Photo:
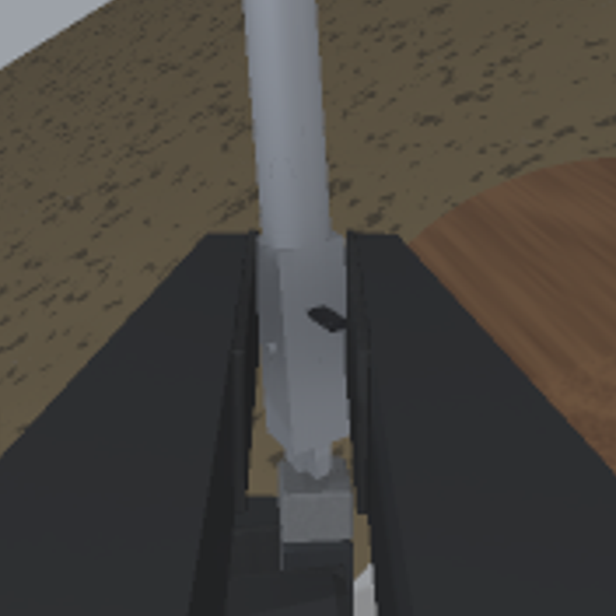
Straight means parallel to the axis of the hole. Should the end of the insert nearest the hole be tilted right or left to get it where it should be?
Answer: left
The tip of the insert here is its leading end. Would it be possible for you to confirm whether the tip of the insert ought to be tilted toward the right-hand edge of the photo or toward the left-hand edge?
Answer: It ought to be tilted toward the left-hand edge.
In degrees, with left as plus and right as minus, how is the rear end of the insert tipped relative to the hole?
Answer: +3°
